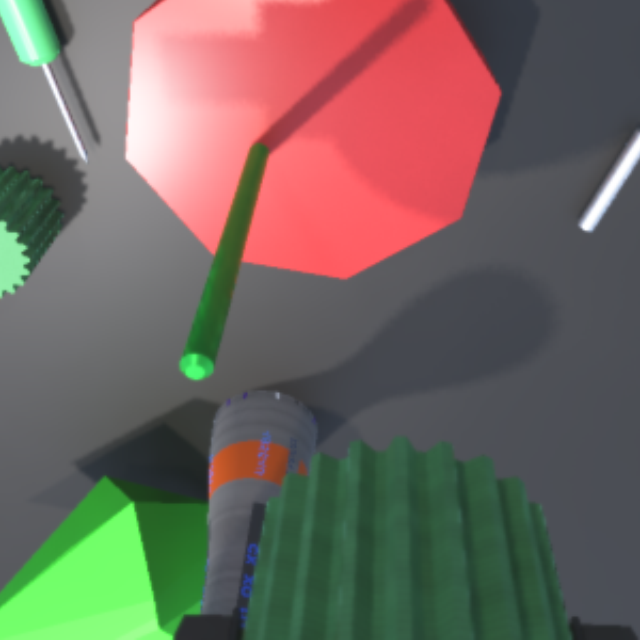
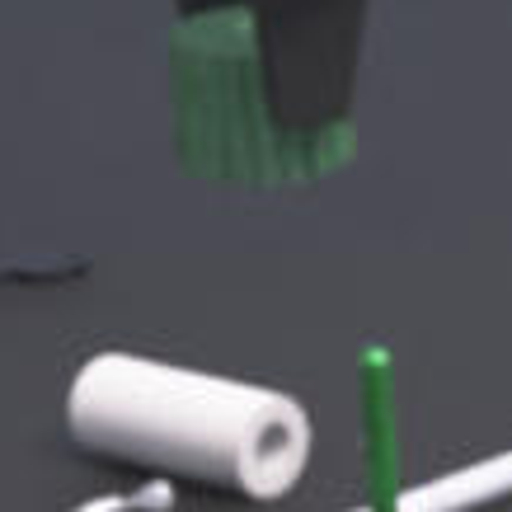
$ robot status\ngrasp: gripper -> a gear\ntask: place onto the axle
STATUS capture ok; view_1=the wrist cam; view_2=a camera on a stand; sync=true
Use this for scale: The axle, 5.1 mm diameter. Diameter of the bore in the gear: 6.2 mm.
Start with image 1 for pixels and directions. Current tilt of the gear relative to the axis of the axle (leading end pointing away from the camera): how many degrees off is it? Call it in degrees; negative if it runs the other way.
1
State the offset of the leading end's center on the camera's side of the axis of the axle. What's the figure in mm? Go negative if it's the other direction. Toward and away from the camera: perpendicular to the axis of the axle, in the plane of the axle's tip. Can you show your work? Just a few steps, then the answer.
Image 1: leading end at (403, 539), axle at (194, 372)
Image 2: leading end at (267, 155), axle at (374, 351)
Let g be the gap along the axis, d the offset away from image 1's camera, and s the offset to the right in image 1
s ≈ 27.8 mm
In image 1 it looks 11.0 mm out along the axis: 0.73 g + 0.67 d - 0.12 s = 11.0
In image 2 it looks -15.9 mm across the axis (right is positive): 0.97 d - 0.25 s = -15.9
Solving: g = 28.1 mm, d = -9.2 mm
So: 9.2
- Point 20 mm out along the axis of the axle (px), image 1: (158, 498)
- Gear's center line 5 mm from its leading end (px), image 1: (404, 588)
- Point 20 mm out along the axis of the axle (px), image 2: (366, 238)
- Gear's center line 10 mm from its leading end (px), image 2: (262, 99)
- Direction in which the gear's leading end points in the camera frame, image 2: [0.01, 0.92, 0.40]
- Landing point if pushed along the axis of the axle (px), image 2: (278, 308)
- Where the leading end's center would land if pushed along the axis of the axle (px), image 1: (392, 346)
